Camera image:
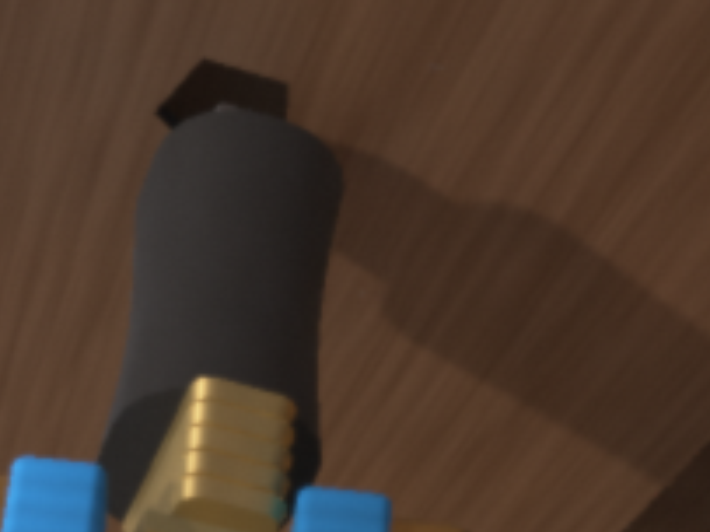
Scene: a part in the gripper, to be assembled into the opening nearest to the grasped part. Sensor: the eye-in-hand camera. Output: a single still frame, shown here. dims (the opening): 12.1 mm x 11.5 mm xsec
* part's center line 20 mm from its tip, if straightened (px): (225, 336)
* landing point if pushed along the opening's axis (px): (245, 132)
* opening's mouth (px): (227, 115)
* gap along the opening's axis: 3 mm
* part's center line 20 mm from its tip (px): (221, 334)
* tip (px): (243, 155)
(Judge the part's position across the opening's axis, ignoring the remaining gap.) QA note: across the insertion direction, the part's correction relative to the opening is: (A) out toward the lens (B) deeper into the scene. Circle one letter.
A
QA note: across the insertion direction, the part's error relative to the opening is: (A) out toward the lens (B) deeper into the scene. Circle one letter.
B
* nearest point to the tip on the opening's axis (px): (225, 137)
